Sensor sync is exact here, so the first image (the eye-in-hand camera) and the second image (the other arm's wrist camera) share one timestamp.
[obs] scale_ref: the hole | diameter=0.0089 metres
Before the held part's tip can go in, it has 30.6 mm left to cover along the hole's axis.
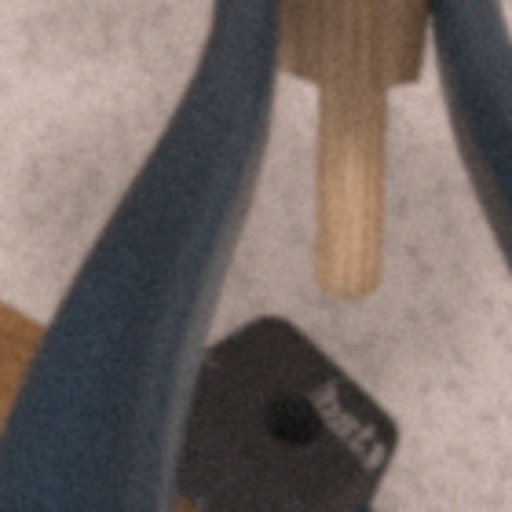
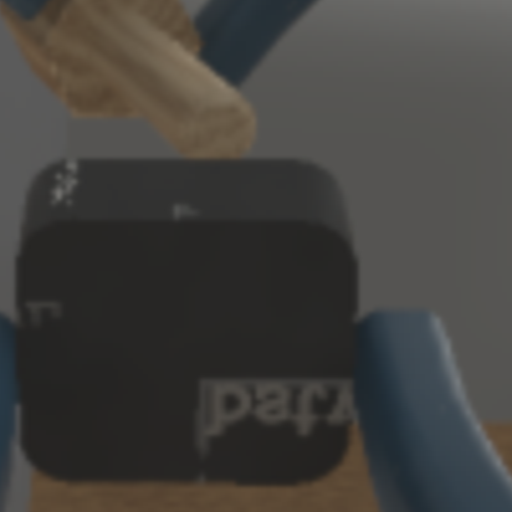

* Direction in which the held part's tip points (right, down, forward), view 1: [0.00, 0.92, 0.39]
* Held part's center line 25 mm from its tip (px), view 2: [142, 64]

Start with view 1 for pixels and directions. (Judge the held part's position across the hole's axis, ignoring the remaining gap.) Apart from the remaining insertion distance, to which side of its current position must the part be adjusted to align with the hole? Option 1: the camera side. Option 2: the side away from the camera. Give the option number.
2

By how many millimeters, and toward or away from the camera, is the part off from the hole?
2.6 mm toward the camera.

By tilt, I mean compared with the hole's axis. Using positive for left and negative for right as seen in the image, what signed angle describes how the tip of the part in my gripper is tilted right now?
-16°
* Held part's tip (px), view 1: [347, 286]
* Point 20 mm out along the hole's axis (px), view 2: [206, 189]
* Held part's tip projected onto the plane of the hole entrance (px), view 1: [290, 434]
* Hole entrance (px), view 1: [292, 418]
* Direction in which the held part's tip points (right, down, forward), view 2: [0.30, 0.37, -0.88]
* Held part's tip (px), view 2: [220, 133]

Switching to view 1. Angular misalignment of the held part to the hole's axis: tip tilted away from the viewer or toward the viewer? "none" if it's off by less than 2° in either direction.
Toward

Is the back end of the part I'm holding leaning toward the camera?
No.
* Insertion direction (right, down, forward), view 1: [-0.23, 0.78, 0.58]
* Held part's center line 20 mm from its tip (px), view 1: [351, 148]
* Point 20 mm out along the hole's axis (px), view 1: [328, 324]
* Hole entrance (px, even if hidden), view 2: [209, 268]
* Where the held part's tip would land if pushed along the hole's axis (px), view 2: [228, 247]
